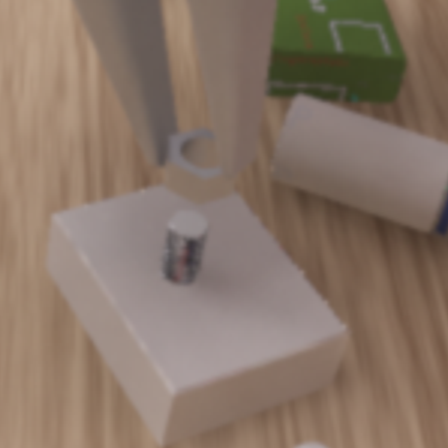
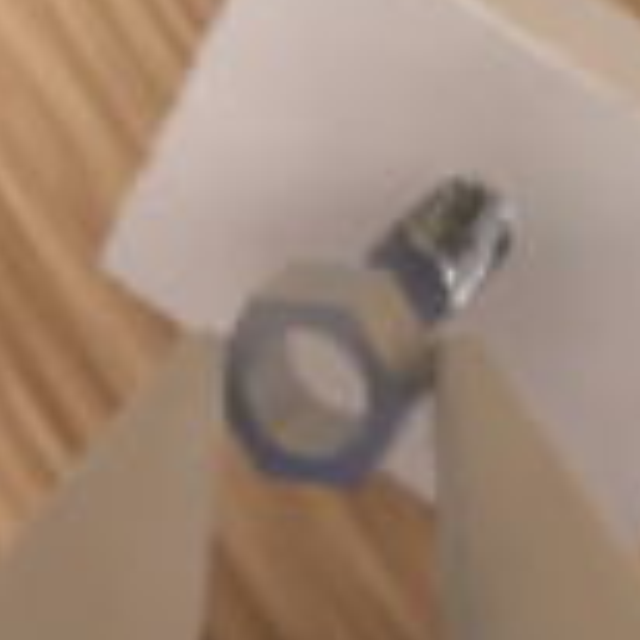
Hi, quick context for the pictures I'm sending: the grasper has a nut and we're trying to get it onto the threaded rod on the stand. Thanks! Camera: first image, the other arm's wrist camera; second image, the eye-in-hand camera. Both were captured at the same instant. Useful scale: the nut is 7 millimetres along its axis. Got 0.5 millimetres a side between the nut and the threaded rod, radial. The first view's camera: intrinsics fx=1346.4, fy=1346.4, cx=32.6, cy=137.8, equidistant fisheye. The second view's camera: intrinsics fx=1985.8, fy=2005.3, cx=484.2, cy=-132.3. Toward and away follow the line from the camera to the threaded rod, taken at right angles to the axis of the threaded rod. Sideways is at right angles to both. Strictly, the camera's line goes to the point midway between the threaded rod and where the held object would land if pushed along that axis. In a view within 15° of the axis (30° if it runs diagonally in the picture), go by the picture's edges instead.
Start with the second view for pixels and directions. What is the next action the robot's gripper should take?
It's lined up and straight, so guide it straight on.
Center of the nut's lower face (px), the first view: (198,179)
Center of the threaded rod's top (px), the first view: (189,222)
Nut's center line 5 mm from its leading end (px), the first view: (202,159)
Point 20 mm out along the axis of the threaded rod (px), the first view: (205,144)
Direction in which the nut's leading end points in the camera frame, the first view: [-0.07, 0.76, 0.64]
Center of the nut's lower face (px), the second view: (346,351)
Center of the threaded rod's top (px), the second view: (406,288)
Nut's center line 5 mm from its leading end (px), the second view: (316,382)
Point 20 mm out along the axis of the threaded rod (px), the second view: (291,404)
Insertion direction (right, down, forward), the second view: [0.34, -0.18, 0.92]
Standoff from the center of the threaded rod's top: 11.1 mm
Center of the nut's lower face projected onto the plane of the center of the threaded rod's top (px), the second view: (406,290)
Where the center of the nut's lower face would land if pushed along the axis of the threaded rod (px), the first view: (189,222)
